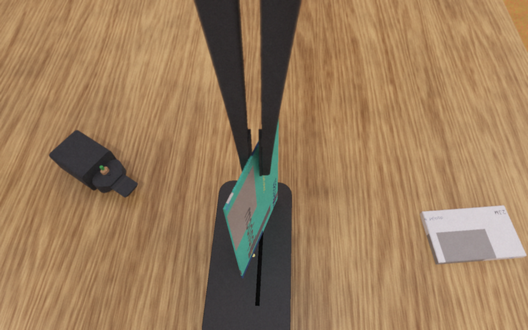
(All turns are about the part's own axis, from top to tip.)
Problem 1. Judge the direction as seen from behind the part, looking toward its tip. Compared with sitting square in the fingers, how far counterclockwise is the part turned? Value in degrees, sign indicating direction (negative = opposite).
-22
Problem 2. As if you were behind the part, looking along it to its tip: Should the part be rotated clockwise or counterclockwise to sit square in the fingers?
counterclockwise
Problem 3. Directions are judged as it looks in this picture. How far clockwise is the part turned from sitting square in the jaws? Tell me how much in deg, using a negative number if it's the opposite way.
+22
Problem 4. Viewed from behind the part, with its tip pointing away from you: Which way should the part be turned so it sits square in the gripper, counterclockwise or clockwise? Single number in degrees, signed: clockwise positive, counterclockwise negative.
-22
